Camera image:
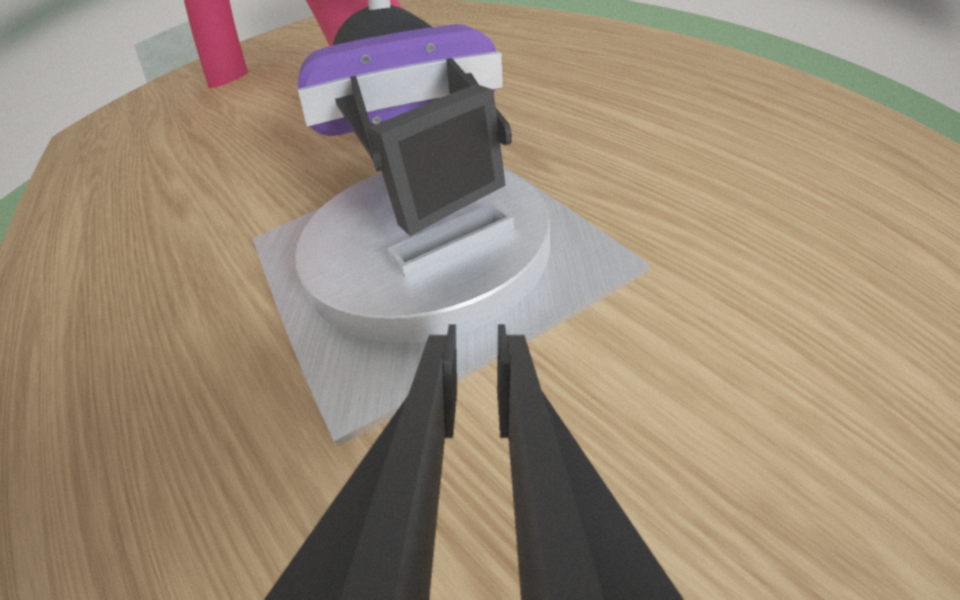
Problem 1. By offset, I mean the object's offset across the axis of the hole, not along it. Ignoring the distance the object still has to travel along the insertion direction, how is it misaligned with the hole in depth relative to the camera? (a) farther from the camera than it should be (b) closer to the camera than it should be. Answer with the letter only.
a
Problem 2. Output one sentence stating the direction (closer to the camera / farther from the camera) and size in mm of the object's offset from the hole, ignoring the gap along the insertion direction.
The object is 5 mm farther from the camera.
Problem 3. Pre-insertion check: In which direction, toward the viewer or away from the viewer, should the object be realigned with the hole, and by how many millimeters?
Toward the viewer, 5 mm
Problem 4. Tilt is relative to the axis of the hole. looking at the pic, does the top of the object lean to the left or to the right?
left
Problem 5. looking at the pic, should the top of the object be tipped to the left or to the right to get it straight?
right
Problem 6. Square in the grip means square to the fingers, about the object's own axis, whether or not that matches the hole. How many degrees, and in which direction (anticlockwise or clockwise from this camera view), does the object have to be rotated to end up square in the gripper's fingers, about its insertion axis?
18°, clockwise
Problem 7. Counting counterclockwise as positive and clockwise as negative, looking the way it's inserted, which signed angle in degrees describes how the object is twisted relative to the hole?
4°
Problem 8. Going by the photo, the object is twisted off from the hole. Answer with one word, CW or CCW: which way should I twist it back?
CW
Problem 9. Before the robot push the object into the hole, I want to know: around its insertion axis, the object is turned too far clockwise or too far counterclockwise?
Too far counterclockwise
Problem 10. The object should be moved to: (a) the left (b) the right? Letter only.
a
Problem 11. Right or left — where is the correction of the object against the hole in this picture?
Left
